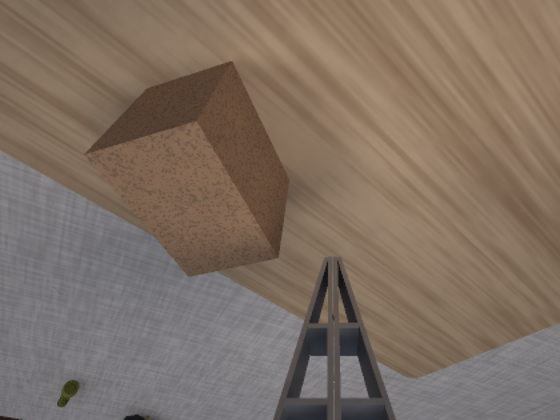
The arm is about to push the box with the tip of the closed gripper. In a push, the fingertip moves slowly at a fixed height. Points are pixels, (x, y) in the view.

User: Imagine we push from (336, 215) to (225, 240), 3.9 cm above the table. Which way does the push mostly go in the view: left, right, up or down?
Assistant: left

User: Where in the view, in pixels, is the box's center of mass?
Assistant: (210, 170)

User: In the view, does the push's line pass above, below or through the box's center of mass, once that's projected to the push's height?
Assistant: Below it

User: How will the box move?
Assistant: It slides, and turns clockwise by about 35° (seen from above).
